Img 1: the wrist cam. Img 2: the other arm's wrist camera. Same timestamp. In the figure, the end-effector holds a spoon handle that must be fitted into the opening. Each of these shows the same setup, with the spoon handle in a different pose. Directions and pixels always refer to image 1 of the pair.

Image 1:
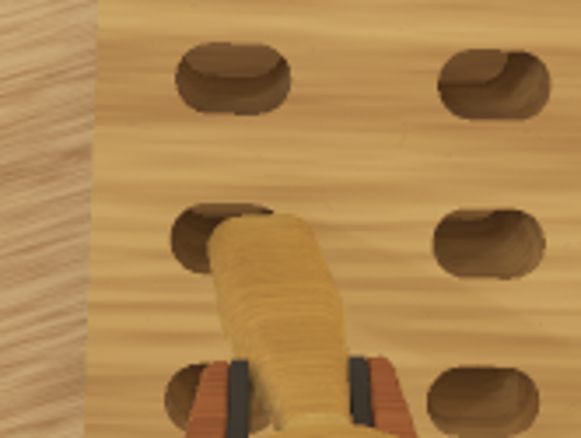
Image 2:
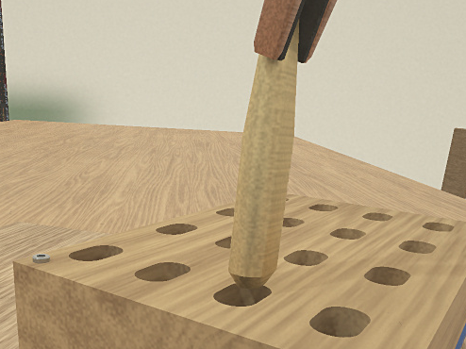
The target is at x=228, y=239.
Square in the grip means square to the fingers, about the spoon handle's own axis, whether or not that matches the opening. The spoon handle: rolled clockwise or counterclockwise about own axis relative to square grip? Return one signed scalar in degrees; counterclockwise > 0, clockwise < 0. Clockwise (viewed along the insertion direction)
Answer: 0.0
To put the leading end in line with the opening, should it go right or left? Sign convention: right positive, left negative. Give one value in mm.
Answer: -5.0
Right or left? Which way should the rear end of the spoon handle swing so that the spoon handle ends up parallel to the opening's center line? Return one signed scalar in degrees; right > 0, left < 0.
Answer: -3.4
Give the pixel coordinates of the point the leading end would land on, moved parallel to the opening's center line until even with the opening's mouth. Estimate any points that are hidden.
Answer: x=259, y=236
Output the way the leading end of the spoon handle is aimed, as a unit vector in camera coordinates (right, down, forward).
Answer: [-0.12, -0.01, 0.99]
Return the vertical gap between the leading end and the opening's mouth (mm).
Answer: 1.2

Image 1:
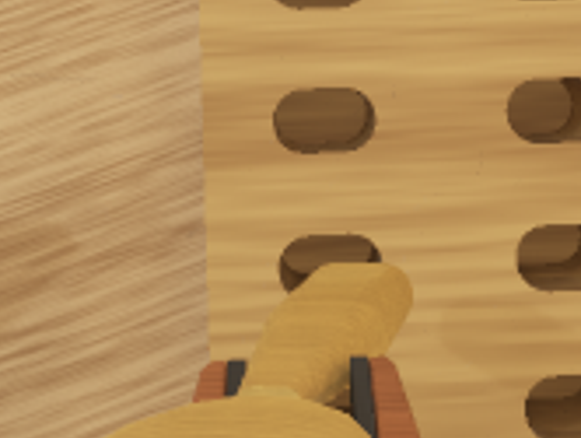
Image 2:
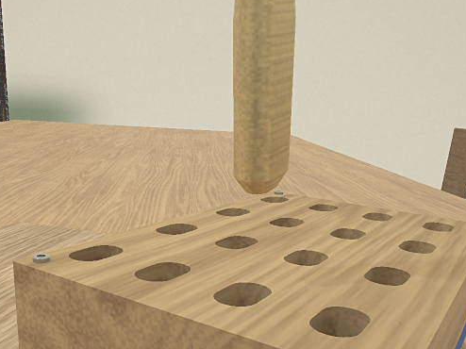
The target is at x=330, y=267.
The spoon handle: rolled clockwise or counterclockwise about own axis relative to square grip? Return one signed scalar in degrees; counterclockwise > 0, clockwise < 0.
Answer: 0.1
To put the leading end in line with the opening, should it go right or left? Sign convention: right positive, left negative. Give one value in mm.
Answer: -4.5
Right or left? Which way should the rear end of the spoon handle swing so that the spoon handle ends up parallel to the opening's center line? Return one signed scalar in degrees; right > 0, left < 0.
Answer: 10.7
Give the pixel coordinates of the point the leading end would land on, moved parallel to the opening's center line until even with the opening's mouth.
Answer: x=355, y=267
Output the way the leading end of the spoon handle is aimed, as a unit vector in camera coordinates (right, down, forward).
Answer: [0.17, 0.14, 0.98]
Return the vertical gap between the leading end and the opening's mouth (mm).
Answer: 26.5

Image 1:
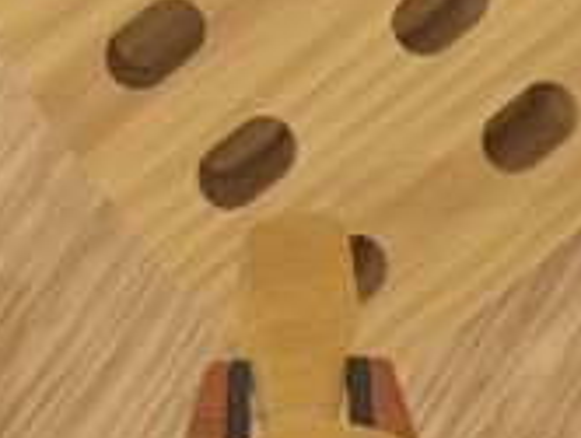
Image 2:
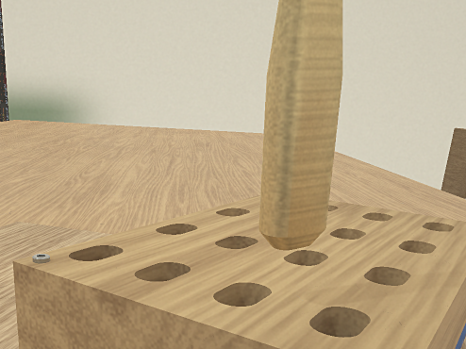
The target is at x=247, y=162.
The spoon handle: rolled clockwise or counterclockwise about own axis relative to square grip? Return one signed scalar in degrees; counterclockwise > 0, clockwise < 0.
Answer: 8.5
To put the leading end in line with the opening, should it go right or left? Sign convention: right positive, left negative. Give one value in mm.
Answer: -6.9
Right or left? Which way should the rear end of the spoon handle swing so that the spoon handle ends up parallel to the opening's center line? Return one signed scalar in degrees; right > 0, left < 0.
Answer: 4.2
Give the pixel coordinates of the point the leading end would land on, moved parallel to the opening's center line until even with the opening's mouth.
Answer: x=287, y=216
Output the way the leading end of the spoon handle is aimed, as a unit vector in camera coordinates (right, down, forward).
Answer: [-0.02, -0.01, 1.00]
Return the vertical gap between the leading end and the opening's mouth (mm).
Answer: 15.4
